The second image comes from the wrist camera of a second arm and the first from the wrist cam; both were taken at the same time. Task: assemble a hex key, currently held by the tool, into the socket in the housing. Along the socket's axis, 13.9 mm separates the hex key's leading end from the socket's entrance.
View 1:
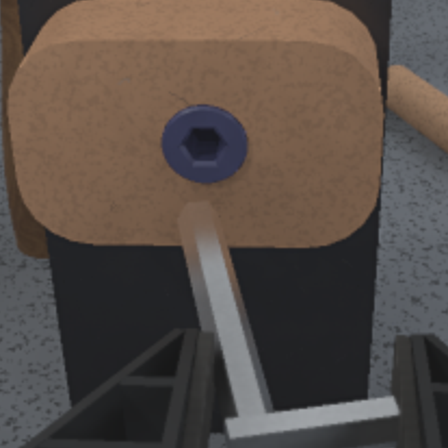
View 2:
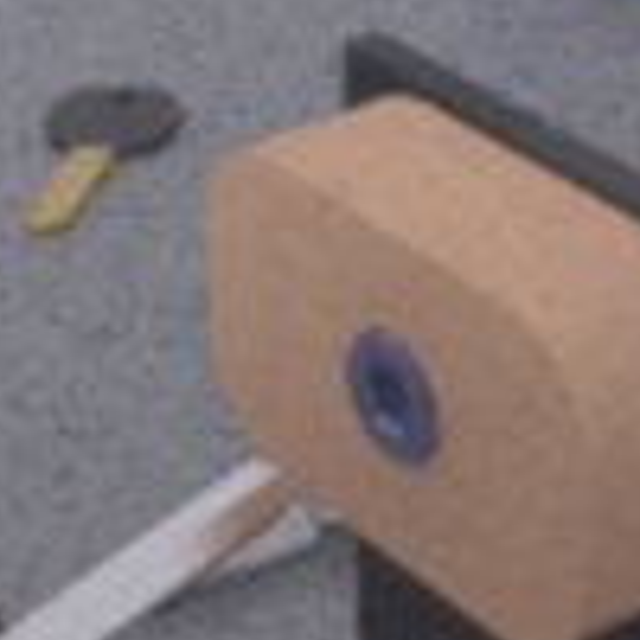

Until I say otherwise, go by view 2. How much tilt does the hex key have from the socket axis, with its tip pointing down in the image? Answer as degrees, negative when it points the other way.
-10

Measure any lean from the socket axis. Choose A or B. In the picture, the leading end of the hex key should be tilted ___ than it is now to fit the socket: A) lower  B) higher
A

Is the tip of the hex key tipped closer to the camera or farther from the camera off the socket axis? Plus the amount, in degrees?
9° farther

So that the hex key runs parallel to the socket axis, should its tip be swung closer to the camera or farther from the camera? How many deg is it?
9° closer

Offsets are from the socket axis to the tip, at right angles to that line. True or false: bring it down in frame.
False

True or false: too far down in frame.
True
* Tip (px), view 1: x=197, y=215
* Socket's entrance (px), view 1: x=204, y=146
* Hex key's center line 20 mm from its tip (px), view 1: x=217, y=297
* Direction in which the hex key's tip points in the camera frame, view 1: [-0.20, -0.60, 0.78]
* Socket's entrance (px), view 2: x=386, y=399
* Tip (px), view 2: x=269, y=487
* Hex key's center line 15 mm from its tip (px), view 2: x=159, y=566
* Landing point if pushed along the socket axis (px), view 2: x=387, y=436
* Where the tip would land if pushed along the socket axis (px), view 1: x=205, y=170
